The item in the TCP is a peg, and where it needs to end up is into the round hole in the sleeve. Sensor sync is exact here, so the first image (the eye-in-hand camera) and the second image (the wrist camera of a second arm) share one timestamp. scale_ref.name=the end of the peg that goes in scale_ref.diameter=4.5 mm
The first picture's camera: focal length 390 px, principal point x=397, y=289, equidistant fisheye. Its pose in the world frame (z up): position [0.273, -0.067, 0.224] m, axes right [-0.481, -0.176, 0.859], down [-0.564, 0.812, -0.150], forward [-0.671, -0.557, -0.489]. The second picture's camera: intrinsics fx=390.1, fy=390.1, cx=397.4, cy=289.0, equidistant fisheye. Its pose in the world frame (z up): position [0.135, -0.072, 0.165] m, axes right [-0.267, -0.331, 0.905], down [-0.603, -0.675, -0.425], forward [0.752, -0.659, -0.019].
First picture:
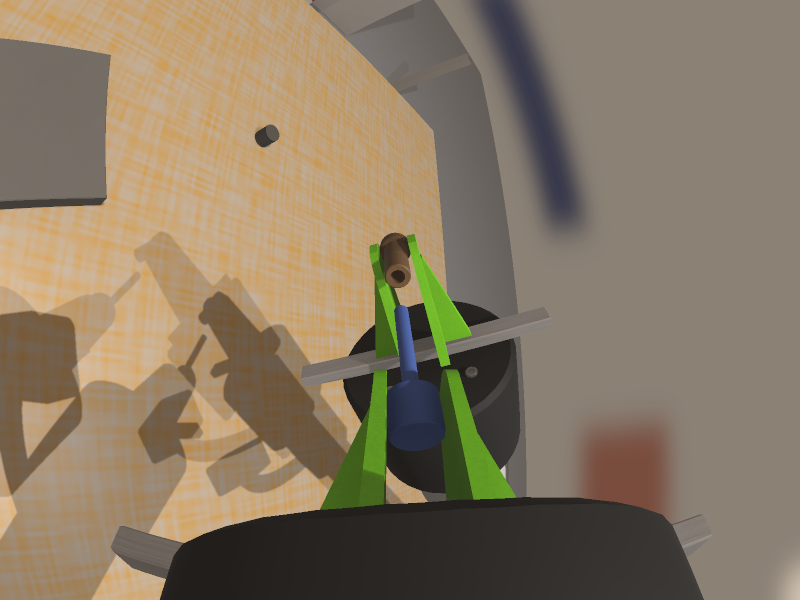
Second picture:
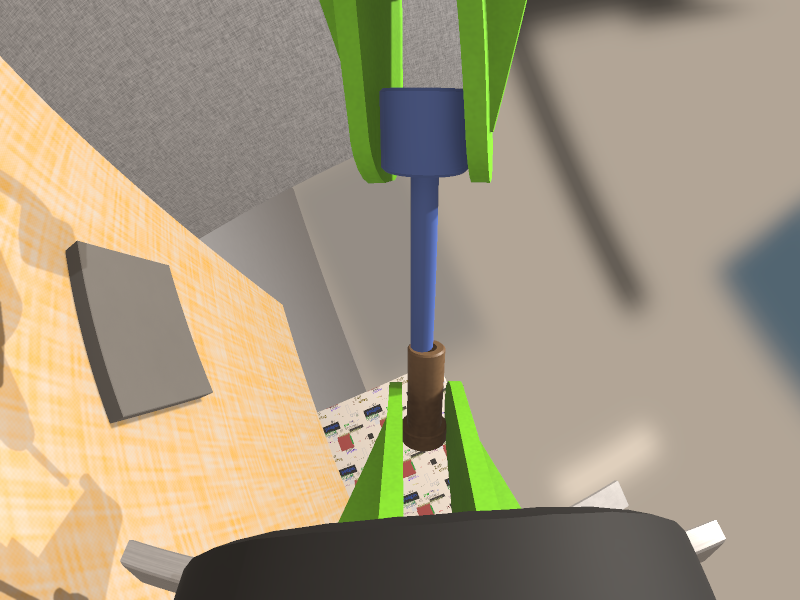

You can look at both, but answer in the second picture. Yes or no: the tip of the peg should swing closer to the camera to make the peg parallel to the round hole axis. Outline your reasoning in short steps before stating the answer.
If it were straight, the peg would be seen about 62° from end-on
It's seen about 53° from end-on
Its rear end leans 62 - 53 = 9° closer to the camera, so its tip points farther from the camera
Answer: Yes

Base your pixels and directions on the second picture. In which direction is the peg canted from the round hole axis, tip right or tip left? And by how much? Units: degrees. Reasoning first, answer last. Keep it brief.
Tip at x=421, y=345
30 mm back along its center line: x=424, y=194
If it were straight, that would be at x=423, y=189
The difference has a component of 1.7 px right
At about 6.0 px/mm, that's 1.7 / 6.0 = 0.3 mm
Its rear end leans asin(0.3 / 30) = 1° that way, so its tip points left
Answer: 1° left

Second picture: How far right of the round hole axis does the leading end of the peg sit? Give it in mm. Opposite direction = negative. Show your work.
Tip at x=421, y=345, round hole at x=426, y=346
Gap along the axis ≈ 5.4 mm
Pushed straight in, it lands at x=421, y=368
Its miss has a component of 4.7 px left
Scale that way ≈ 4.69 px/mm
Offset = 4.7 / 4.69 = 1.0 mm
Answer: -1.0

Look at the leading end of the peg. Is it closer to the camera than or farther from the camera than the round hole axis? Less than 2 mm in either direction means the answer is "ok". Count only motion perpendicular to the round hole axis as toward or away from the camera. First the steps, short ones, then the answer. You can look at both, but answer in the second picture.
The second picture: tip at x=421, y=345, round hole at x=426, y=346
The first picture: tip at x=401, y=310, round hole at x=397, y=276
Let g be the gap along the axis, d the offset away from the second picture's camera, and s the offset to the right in the second picture
s ≈ -1.0 mm
In the second picture it looks 0.3 mm out along the axis: 0.88 g + 0.47 d = 0.3
In the first picture it looks 10.8 mm out along the axis: 0.43 g - 0.9 d - 0.1 s = 10.8
Solving: g = 5.3 mm, d = -9.3 mm
Answer: Closer

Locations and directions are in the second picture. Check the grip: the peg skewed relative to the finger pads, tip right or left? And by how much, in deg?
4° left
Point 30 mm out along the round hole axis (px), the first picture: x=402, y=328
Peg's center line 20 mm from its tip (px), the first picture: x=407, y=355
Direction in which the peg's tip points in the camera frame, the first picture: [-0.08, -0.59, 0.80]
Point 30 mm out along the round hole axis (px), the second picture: x=428, y=212
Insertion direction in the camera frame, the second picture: [0.01, 0.94, 0.34]
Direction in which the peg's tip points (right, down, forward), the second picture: [0.01, 0.87, 0.49]
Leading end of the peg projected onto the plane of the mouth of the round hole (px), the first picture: x=400, y=302

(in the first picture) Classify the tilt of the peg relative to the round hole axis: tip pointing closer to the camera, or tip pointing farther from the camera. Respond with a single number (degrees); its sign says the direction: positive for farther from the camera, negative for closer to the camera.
-9
